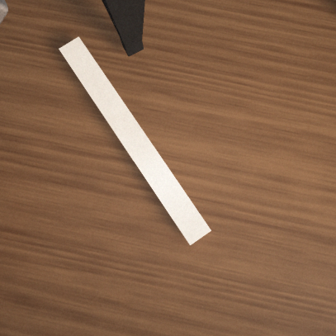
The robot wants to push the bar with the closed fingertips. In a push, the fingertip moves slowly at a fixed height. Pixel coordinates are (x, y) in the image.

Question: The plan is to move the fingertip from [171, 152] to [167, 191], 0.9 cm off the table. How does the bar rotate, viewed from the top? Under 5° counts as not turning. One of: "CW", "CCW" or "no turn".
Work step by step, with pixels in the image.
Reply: In the image, it goes mostly down.
The center of mass is at [133, 138].
The push's line passes right of the center of mass.
Pushing down, right of the center of mass, turns it clockwise.
Answer: CW
